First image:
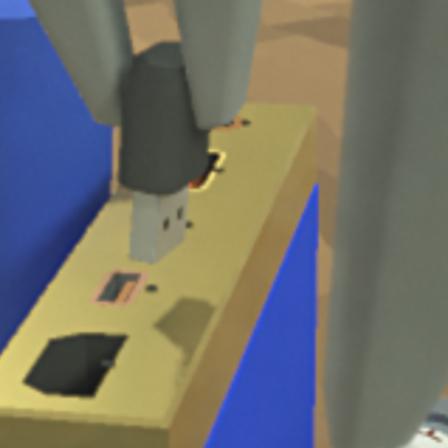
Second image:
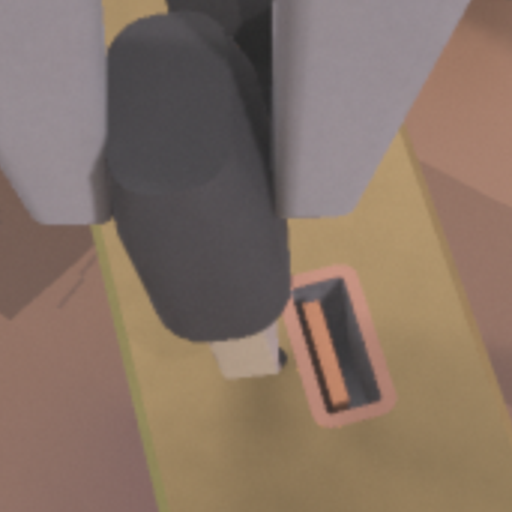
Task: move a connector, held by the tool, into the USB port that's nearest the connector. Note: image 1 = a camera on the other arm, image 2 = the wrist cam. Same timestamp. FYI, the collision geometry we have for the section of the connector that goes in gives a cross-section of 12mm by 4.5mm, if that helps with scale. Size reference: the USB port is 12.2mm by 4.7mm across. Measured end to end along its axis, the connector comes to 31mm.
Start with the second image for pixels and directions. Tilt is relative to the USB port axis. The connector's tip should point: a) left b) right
a
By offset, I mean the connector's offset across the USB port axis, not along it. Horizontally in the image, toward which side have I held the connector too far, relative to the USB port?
The left.
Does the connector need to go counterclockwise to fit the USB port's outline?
Yes
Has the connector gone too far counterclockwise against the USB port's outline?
No
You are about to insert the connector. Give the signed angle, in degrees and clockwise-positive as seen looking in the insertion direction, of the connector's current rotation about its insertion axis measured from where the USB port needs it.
+11.6°
